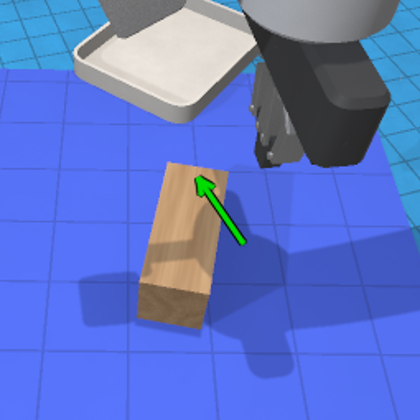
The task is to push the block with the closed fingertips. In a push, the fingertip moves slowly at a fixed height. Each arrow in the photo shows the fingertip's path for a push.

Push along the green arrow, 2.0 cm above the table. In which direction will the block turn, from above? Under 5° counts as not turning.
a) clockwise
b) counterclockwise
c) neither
b
